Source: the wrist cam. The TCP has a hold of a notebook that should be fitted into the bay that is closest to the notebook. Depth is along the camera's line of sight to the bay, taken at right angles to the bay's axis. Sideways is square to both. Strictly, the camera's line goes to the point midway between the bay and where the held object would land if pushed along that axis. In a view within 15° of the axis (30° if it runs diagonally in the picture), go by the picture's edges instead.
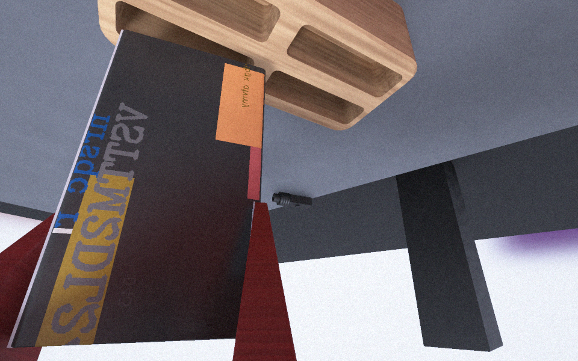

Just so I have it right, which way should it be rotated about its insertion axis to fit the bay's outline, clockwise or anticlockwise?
Clockwise
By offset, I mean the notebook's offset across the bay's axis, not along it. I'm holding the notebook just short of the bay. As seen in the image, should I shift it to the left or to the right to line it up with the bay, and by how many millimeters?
To the left, 6.5 mm
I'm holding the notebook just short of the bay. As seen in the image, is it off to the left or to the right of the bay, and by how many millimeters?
To the right, 6.5 mm
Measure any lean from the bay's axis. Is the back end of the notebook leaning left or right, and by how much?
Right, 2°
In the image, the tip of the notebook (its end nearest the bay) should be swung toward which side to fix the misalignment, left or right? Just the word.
right
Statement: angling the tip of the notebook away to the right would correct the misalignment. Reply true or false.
true
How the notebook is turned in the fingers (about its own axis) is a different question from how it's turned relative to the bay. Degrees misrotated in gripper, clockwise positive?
+20°
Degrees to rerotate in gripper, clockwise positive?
-20°
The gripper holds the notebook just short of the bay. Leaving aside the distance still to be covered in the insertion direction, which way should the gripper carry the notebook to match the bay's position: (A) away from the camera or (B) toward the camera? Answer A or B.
A
